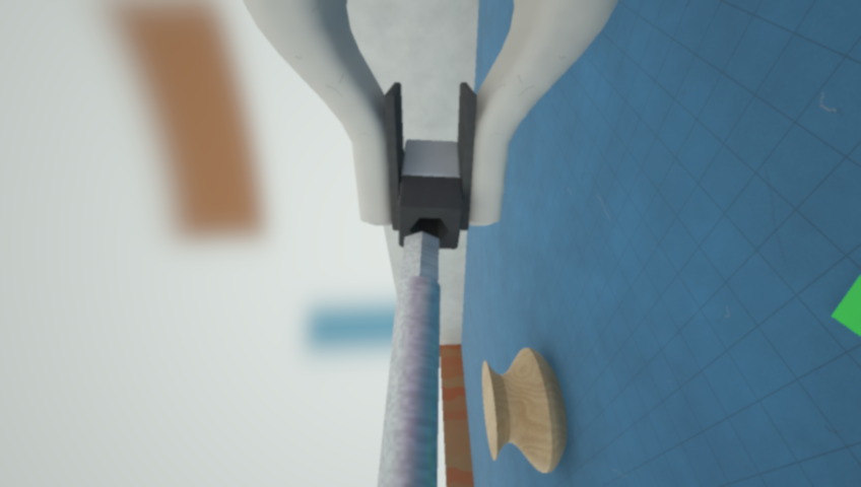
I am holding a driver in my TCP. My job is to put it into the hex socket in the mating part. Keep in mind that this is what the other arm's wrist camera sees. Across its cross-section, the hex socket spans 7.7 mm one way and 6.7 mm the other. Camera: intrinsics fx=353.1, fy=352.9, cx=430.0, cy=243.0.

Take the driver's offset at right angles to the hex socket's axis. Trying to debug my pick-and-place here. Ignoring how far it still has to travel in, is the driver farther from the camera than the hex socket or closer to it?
Farther

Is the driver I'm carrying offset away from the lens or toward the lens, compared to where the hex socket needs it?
It's offset away from the lens.

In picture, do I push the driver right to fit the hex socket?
Yes

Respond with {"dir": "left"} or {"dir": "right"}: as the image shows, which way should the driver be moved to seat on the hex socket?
{"dir": "right"}

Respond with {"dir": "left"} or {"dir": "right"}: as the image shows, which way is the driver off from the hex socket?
{"dir": "left"}

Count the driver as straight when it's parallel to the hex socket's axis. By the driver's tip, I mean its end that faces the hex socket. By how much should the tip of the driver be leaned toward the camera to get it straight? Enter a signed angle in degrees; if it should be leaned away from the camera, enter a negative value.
-4.4°

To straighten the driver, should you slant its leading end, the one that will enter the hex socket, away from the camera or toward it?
away

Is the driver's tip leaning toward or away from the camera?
It's leaning toward the camera.
